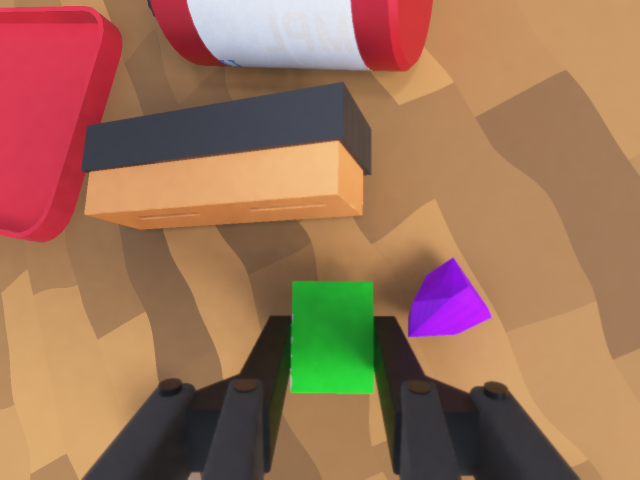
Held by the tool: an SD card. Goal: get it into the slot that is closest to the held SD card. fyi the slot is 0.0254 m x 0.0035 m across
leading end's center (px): (332, 281)
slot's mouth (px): (284, 207)
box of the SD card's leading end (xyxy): [292, 281, 373, 282]
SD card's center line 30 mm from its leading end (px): (332, 385)
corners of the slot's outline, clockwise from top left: (246, 208), (320, 202), (324, 205), (252, 211)
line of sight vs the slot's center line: 76°
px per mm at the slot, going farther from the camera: 0.8
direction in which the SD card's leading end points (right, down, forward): [0.01, -0.99, 0.17]
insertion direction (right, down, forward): [0.02, -0.98, 0.18]
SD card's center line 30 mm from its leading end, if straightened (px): (331, 385)
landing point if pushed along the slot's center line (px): (333, 206)
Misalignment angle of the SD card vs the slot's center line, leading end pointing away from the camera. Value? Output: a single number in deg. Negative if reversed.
-1
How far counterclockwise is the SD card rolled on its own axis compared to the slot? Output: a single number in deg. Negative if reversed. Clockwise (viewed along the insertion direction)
-19
